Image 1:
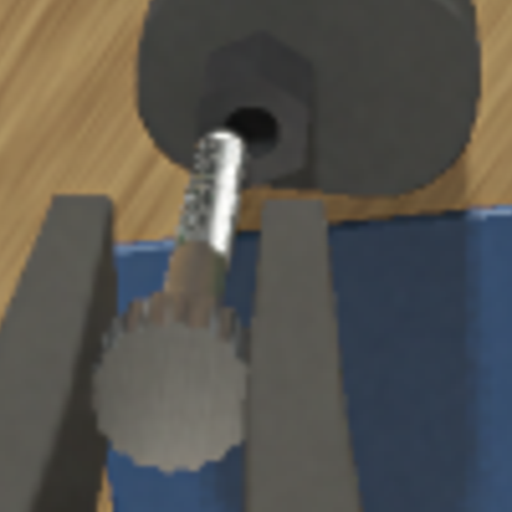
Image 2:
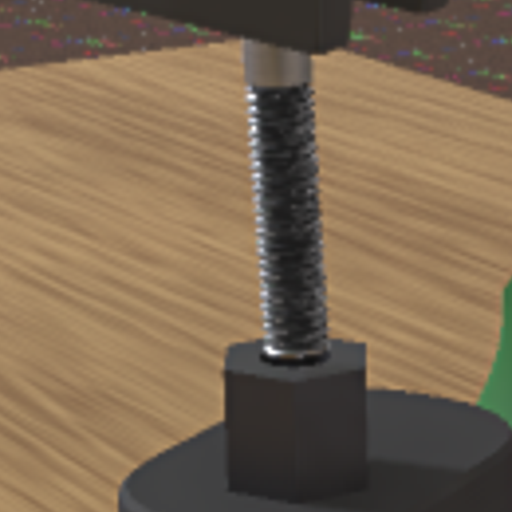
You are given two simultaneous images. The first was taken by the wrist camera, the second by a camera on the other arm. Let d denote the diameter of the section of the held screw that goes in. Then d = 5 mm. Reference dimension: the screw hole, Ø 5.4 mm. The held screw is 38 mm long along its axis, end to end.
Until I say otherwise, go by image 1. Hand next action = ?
Swing the held screw's back end 2° farther from the camera, pivoting on its tip. Shift the held screw 2.4 mm right and 1.9 mm closer to the camera. Then guide it straight in.
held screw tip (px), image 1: x=221, y=155
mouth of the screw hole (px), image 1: x=251, y=132
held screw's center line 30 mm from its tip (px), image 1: x=184, y=336
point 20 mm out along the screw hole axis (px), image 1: x=235, y=249
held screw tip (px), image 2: x=297, y=347
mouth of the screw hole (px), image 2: x=295, y=356
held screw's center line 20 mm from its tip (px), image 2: x=278, y=77
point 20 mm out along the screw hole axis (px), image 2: x=288, y=91
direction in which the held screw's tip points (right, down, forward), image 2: [0.03, 0.93, 0.36]
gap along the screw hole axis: 1.6 mm
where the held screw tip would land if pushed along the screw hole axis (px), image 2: x=298, y=369
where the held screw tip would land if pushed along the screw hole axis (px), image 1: x=223, y=147
